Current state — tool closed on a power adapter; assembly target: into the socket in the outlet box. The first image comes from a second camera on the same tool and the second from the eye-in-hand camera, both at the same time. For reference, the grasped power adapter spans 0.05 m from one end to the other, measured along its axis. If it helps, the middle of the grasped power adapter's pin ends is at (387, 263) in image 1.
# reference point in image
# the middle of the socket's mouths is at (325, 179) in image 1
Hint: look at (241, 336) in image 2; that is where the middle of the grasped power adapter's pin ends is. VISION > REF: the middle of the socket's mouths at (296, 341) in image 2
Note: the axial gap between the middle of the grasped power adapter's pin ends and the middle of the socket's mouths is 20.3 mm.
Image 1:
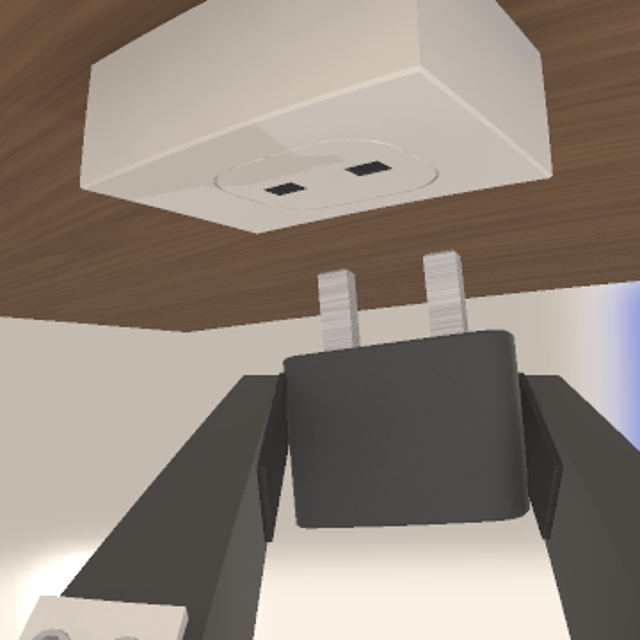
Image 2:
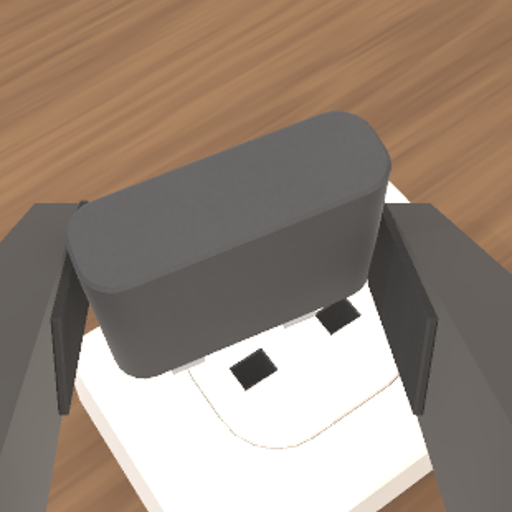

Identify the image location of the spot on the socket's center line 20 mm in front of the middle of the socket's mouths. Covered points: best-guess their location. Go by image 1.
(325, 270)
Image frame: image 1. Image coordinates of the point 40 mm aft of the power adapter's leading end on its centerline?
(405, 469)
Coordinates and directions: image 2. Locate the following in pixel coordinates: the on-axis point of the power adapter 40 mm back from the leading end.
(232, 230)
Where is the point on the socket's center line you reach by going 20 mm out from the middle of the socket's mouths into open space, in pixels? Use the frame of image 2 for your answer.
(305, 297)
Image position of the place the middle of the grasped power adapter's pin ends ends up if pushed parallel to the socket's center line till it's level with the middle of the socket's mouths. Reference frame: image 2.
(237, 379)
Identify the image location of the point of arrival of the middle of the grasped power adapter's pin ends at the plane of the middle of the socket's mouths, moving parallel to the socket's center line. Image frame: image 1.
(384, 165)
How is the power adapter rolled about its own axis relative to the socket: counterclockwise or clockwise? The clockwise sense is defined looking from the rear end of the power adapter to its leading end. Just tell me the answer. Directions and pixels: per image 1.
clockwise
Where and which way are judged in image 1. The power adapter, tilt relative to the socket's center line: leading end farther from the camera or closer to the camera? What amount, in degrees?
farther, 2°
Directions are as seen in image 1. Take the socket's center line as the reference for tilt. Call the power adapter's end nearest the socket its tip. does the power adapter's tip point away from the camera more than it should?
yes
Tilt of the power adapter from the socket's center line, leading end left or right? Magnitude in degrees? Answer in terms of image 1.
left, 4°
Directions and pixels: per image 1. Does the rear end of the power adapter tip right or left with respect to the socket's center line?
right
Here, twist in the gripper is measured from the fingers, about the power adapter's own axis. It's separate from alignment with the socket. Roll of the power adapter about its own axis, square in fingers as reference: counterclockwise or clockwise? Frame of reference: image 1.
counterclockwise
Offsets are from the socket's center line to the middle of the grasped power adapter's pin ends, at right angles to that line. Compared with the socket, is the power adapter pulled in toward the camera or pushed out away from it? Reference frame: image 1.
Pulled in
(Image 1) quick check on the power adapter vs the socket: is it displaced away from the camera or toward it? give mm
toward the camera, 8.4 mm
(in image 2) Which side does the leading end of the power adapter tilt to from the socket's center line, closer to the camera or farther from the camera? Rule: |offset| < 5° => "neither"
neither
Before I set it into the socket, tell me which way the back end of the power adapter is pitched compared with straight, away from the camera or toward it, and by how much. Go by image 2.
Toward the camera by 3°
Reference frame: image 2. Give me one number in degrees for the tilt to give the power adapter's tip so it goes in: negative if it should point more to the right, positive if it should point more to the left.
+3°
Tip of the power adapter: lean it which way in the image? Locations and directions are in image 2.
Left
